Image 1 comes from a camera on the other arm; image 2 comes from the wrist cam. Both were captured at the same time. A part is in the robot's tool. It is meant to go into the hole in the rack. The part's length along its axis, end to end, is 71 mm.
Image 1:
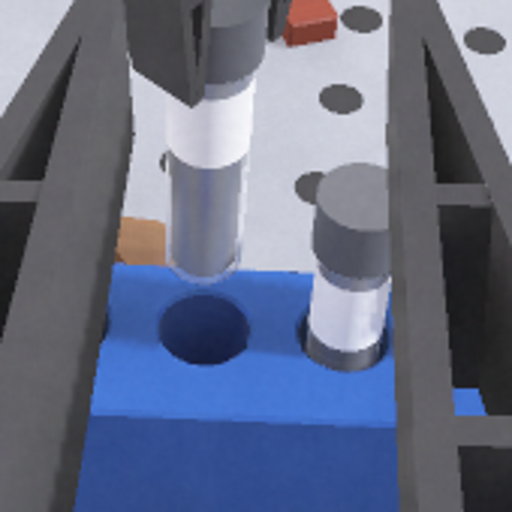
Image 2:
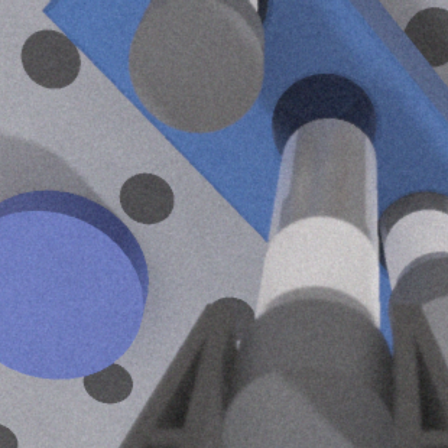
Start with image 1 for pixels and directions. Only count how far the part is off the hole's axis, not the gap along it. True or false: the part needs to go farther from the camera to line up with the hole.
False
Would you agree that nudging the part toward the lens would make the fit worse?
No
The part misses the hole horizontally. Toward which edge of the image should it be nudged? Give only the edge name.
right
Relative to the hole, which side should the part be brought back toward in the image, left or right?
Right
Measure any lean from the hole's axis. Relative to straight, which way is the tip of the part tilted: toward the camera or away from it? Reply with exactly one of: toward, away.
away
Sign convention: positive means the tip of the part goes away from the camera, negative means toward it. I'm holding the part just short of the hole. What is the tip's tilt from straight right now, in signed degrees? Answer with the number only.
5
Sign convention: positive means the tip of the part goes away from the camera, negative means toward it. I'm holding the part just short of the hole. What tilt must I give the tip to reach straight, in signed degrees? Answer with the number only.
-5
